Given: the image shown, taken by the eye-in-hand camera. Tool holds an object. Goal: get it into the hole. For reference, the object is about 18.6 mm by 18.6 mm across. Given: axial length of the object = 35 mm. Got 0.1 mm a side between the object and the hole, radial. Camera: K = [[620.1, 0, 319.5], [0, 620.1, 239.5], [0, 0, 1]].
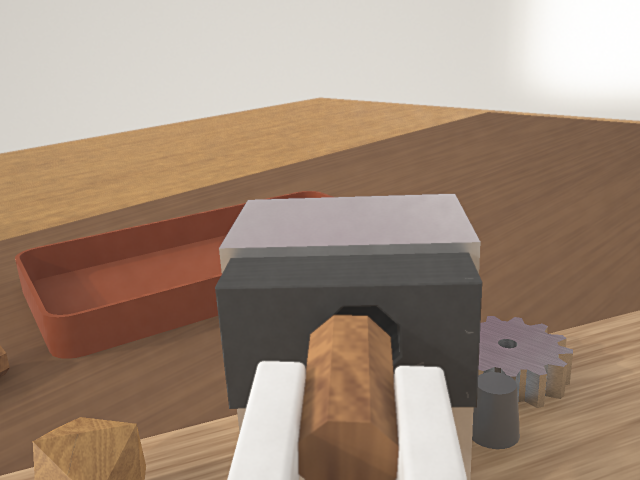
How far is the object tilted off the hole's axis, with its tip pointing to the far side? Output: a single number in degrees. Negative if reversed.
-5
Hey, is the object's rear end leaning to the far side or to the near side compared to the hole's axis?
far side
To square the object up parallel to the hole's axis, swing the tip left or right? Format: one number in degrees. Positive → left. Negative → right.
0
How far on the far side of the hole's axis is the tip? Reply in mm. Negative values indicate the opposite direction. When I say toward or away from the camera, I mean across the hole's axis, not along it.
-1
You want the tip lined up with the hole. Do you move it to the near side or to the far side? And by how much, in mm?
1 mm to the far side
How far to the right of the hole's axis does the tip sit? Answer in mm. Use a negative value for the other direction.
-3
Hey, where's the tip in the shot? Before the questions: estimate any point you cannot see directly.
(349, 349)
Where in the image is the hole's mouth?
(361, 342)
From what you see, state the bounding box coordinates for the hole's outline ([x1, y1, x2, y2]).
[321, 307, 400, 376]
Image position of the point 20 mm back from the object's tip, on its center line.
(348, 405)
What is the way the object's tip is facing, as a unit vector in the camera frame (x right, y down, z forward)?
[0.05, -0.43, 0.90]
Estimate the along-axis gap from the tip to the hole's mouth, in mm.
4
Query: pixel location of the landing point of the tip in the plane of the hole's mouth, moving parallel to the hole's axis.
(350, 340)
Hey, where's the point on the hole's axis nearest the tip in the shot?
(361, 351)
